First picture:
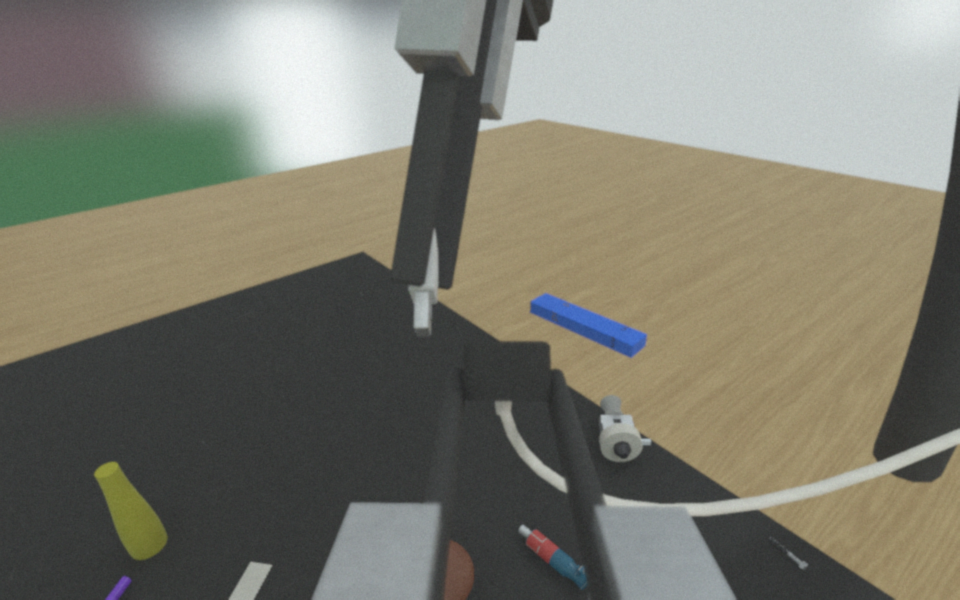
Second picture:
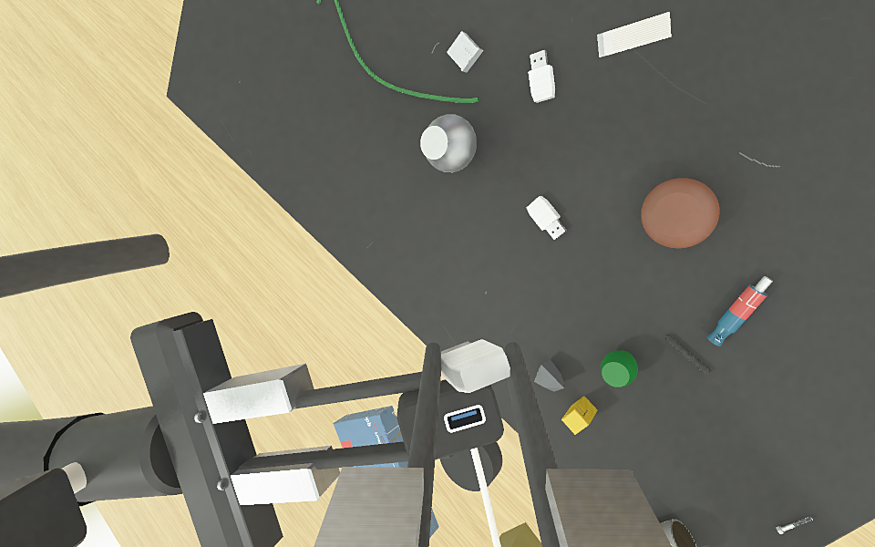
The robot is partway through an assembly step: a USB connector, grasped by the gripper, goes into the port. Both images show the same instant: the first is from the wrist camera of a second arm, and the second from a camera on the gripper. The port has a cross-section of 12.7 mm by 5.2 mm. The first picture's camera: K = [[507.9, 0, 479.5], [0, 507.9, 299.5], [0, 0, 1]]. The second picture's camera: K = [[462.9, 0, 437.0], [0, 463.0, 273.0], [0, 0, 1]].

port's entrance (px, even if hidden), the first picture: (503, 343)
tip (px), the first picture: (422, 332)
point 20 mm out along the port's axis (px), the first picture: (503, 280)
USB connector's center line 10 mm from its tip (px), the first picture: (423, 302)
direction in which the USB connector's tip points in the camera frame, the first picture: [0.01, 0.96, -0.29]
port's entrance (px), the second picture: (464, 418)
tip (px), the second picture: (454, 352)
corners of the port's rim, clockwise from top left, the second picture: (446, 416), (479, 407), (483, 420), (450, 429)
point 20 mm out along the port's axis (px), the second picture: (471, 442)
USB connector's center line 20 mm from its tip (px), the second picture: (470, 363)
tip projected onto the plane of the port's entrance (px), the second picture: (454, 350)
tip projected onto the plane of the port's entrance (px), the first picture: (422, 342)

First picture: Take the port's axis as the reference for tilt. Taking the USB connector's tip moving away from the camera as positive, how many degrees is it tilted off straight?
-11°

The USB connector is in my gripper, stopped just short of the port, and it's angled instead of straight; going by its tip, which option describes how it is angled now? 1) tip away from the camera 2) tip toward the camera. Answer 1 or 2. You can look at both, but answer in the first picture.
2

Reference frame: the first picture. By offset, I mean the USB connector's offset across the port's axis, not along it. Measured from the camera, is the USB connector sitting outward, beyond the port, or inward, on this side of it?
Outward

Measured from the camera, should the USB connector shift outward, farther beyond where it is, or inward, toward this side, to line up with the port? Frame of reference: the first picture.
Inward

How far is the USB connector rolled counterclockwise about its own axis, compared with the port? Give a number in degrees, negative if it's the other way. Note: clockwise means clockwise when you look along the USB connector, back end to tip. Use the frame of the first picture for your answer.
2

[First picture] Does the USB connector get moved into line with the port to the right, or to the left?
right

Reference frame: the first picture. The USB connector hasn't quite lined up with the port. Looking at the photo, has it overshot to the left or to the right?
It has overshot to the left.

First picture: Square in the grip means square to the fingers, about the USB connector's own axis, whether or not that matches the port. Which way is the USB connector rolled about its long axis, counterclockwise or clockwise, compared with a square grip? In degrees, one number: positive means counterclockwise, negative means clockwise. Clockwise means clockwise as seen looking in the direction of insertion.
18

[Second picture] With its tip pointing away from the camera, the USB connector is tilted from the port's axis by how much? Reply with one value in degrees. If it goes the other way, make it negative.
1
